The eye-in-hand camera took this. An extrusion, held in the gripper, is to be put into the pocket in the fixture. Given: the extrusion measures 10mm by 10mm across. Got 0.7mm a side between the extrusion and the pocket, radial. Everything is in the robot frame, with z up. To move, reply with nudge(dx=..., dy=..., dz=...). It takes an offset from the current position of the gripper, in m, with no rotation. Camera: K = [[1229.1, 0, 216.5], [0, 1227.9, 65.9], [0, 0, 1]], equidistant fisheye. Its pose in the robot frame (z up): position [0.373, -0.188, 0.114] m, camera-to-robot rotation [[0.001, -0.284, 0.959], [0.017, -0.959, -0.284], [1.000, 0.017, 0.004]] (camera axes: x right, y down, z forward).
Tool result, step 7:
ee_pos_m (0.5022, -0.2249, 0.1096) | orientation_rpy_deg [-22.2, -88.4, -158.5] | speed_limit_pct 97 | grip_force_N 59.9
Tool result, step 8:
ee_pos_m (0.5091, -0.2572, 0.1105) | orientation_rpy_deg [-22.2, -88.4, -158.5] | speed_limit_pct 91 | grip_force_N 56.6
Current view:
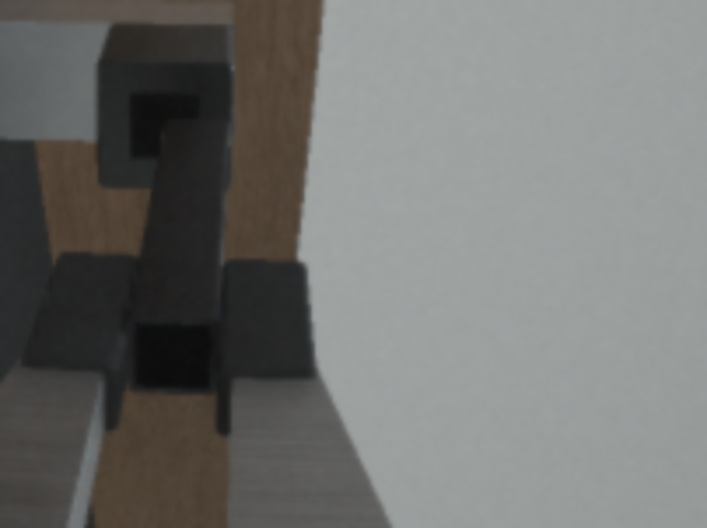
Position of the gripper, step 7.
(0.5022, -0.2249, 0.1096)
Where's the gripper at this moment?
(0.5091, -0.2572, 0.1105)
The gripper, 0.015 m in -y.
nudge(dx=0.0000, dy=-0.0150, dz=0.0000)
